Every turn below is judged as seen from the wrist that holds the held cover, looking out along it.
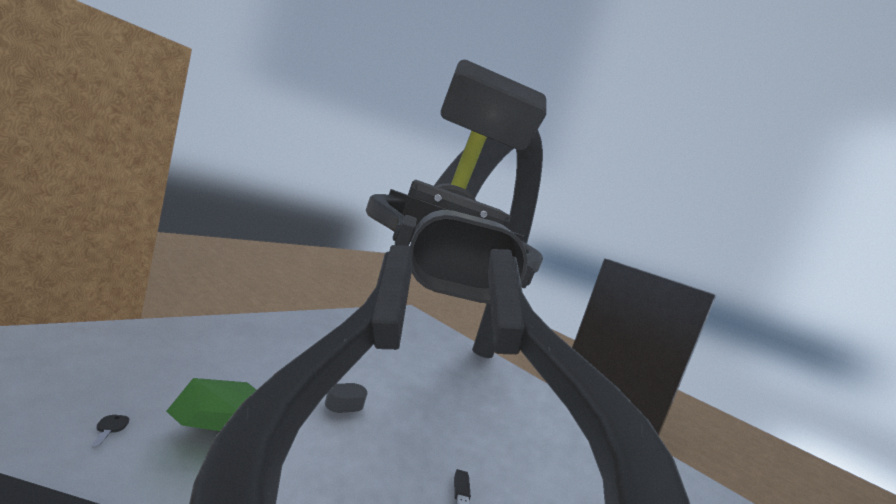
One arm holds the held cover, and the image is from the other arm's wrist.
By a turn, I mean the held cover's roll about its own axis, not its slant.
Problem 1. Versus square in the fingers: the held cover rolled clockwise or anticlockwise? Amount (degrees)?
4.8° clockwise
